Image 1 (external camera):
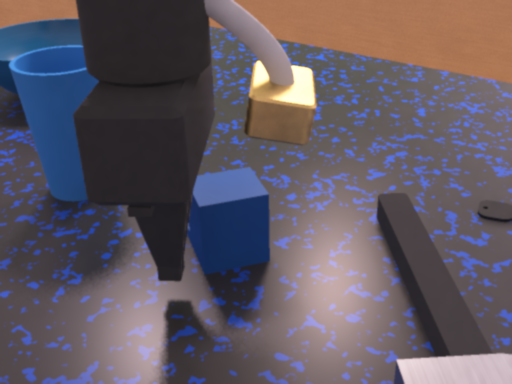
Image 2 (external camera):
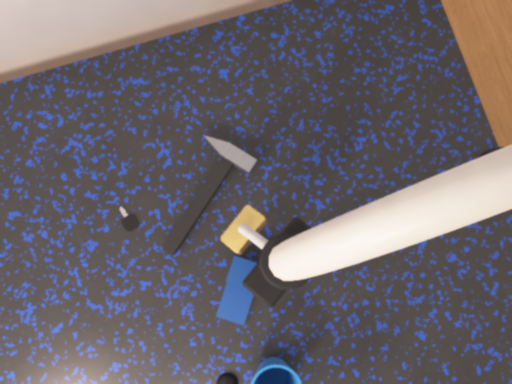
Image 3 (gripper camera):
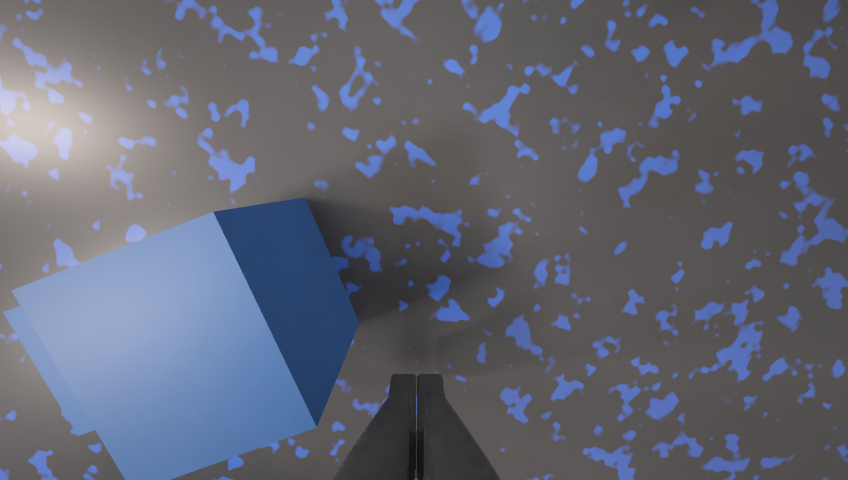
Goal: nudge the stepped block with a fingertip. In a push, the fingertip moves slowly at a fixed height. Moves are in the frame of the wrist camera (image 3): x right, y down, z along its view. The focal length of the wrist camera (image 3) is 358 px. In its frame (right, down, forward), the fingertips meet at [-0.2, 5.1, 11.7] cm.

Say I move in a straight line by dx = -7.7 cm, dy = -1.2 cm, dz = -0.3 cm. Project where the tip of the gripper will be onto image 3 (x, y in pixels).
[173, 362]

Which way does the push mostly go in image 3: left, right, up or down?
left

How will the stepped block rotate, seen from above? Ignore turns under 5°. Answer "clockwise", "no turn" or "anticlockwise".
clockwise

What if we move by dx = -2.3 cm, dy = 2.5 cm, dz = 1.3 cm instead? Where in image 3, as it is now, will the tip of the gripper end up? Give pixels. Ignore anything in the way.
[353, 448]
